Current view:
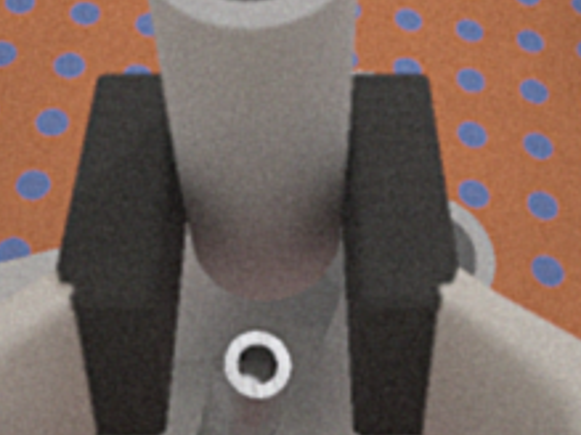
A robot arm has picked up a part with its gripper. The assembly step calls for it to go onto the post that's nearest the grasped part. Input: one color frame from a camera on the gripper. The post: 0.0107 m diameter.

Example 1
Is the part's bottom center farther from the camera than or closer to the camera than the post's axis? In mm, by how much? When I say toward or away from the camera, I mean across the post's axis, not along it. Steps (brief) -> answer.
Bottom at (266, 228), post at (257, 363)
Gap along the axis ≈ 34.8 mm
Pushed straight on, it lands at (228, 363)
Its miss has a component of 8.8 px closer to the camera
Scale that way ≈ 7.83 px/mm
Offset = 8.8 / 7.83 = 1.1 mm
Answer: closer, 1.1 mm
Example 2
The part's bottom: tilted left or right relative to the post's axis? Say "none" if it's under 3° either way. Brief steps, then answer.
Bottom at (266, 228)
30 mm back along its center line: (257, 66)
If it were straight, that would be at (315, 51)
The difference has a component of 49.8 px left
At about 12.16 px/mm, that's 49.8 / 12.16 = 4.1 mm
Its back end leans asin(4.1 / 30) = 8° that way, so its bottom points right
Answer: right
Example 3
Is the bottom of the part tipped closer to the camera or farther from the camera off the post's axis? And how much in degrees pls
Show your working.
Bottom at (266, 228)
30 mm back along its center line: (257, 66)
If it were straight, that would be at (315, 51)
The difference has a component of 28.9 px closer to the camera
At about 9.64 px/mm, that's 28.9 / 9.64 = 3.0 mm
Its back end leans asin(3.0 / 30) = 6° that way, so its bottom points farther from the camera
Answer: farther, 6°
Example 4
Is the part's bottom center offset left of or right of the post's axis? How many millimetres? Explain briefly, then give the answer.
Bottom at (266, 228), post at (257, 363)
Gap along the axis ≈ 34.8 mm
Pushed straight on, it lands at (228, 363)
Its miss has a component of 28.2 px left
Scale that way ≈ 7.95 px/mm
Offset = 28.2 / 7.95 = 3.5 mm
Answer: left, 3.5 mm
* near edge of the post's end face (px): (248, 395)
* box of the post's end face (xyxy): [225, 332, 290, 397]
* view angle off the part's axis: 25°
